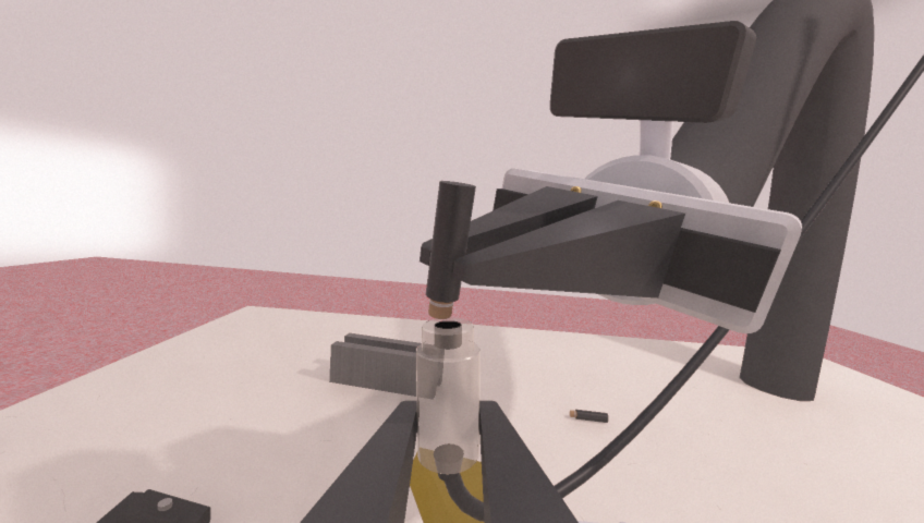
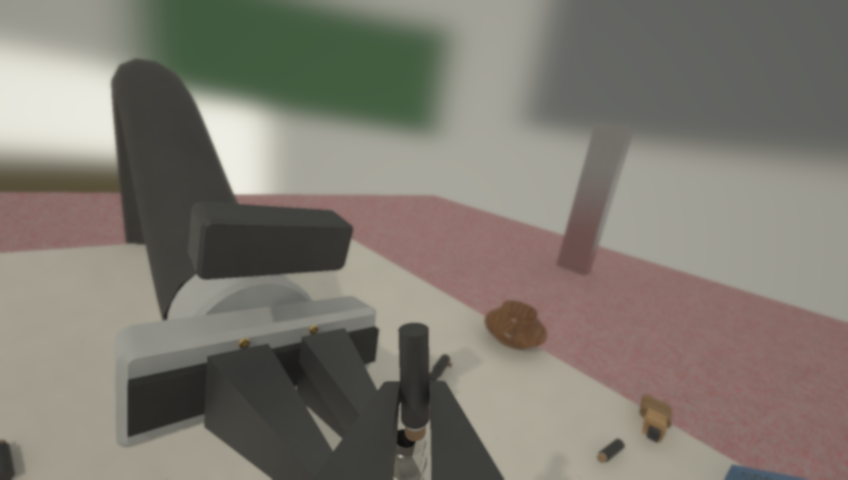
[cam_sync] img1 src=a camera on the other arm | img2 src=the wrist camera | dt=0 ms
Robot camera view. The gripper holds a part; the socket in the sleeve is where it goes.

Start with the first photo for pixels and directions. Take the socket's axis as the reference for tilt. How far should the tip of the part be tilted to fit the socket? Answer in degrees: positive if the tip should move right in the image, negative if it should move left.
+8°
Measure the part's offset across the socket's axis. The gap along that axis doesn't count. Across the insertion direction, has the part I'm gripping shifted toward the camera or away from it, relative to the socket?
It has shifted away from the camera.
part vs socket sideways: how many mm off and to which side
2.0 mm, left
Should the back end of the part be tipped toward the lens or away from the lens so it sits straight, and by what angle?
Away from the lens, 9°
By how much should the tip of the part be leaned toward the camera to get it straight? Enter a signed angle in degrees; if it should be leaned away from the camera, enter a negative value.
9°
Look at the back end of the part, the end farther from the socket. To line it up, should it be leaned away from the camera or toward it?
Away
